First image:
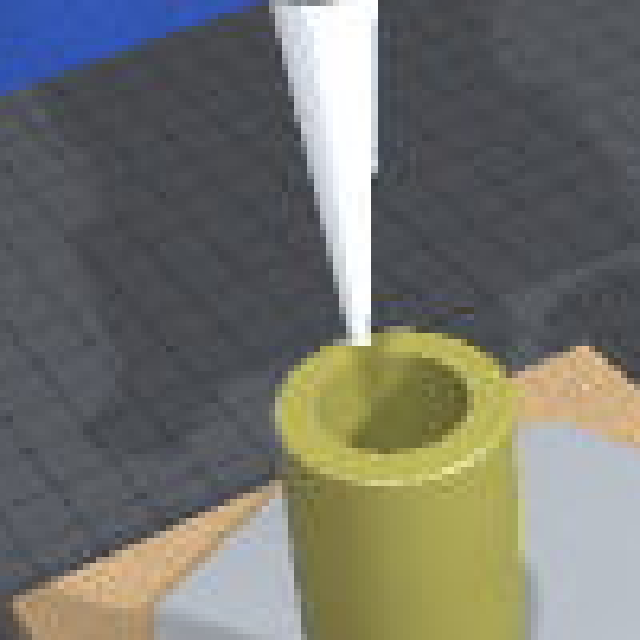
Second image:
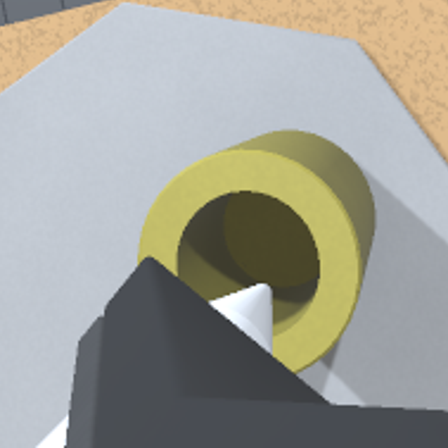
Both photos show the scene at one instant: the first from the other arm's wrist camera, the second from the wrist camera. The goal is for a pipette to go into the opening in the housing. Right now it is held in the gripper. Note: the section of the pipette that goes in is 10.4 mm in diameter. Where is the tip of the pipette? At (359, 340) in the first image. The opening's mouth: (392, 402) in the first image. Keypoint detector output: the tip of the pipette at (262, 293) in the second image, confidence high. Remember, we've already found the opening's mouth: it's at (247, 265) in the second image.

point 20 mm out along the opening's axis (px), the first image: (379, 252)
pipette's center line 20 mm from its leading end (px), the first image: (343, 184)
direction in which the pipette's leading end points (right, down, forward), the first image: [0.09, 0.76, 0.65]
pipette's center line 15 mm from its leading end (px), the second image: (247, 315)
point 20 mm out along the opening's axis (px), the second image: (225, 290)
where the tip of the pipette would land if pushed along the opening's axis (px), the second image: (269, 283)
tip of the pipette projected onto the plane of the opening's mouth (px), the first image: (364, 397)
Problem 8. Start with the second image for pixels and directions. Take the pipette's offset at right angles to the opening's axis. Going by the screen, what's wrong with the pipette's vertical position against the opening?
It's low
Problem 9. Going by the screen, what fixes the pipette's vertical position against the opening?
Bring it higher
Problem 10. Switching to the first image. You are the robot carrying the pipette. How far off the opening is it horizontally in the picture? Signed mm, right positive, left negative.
-3 mm
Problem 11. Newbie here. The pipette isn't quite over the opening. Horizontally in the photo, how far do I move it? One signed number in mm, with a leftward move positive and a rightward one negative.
-3 mm
